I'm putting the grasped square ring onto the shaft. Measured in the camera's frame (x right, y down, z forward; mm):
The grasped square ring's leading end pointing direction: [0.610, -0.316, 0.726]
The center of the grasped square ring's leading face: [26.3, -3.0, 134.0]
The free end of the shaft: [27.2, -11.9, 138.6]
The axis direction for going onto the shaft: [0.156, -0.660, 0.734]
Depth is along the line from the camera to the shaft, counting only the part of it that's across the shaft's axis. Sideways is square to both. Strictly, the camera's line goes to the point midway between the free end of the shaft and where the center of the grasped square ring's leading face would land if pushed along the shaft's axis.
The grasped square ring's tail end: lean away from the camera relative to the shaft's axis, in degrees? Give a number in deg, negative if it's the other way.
-20.0

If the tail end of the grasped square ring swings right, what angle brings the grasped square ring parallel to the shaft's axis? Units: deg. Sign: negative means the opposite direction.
27.0

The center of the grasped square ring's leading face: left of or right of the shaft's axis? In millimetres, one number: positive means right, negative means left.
0.2

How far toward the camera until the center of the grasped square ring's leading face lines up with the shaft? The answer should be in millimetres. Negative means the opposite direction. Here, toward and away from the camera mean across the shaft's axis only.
3.6
